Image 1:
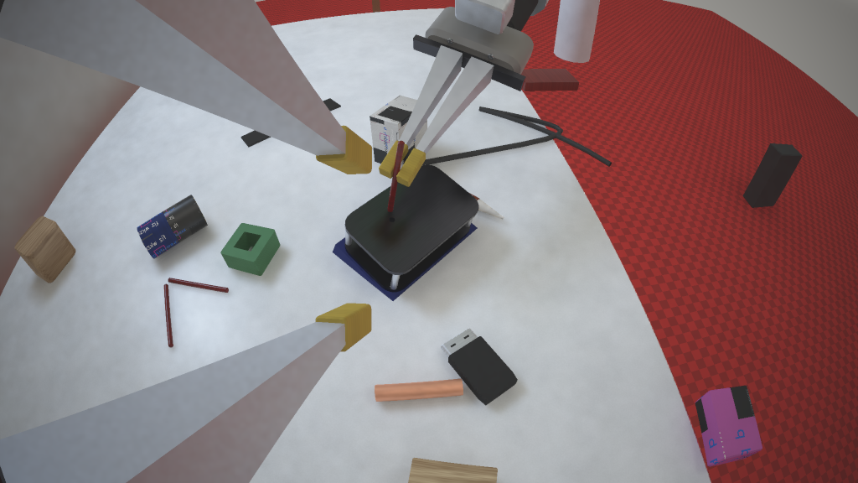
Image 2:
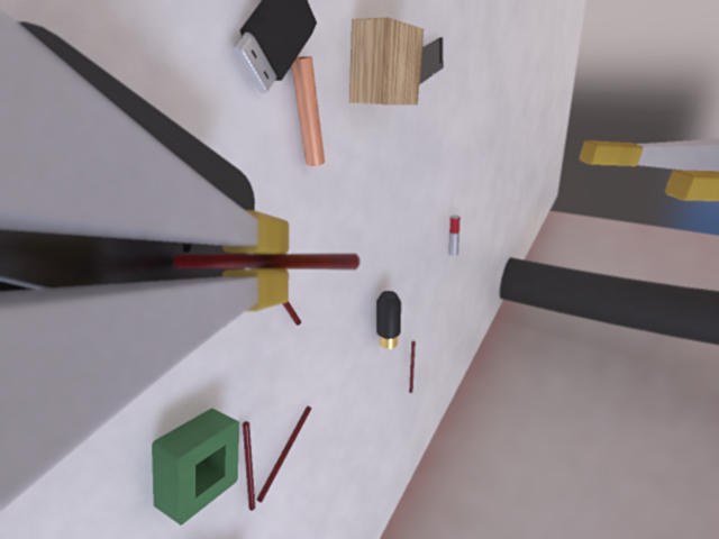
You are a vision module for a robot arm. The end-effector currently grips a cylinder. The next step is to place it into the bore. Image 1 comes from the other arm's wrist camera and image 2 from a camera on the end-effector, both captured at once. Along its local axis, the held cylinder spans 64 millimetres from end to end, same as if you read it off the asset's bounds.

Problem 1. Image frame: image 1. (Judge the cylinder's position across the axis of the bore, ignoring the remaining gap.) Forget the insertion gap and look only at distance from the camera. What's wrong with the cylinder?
Too far from the camera.

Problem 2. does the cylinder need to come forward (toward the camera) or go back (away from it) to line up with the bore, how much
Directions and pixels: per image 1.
forward, 6.8 mm

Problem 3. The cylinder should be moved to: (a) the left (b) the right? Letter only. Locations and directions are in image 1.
b

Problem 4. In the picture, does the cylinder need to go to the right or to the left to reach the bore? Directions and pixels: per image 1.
It needs to go to the right.

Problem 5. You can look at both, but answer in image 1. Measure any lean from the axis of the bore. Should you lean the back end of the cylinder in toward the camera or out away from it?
toward

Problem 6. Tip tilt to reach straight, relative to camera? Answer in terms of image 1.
5° away from the camera.
